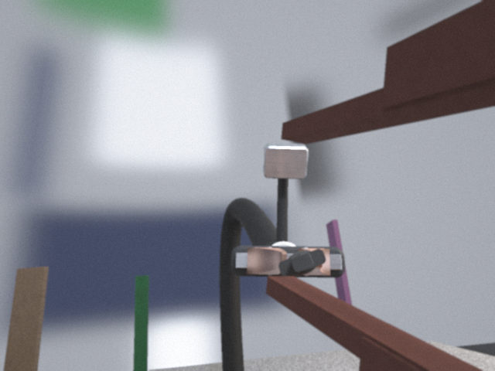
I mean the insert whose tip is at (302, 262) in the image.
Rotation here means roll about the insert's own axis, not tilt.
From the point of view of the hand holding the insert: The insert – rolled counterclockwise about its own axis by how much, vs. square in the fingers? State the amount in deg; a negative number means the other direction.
-19.1
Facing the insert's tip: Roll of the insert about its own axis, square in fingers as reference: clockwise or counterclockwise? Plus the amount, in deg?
Counterclockwise, 19.1 deg
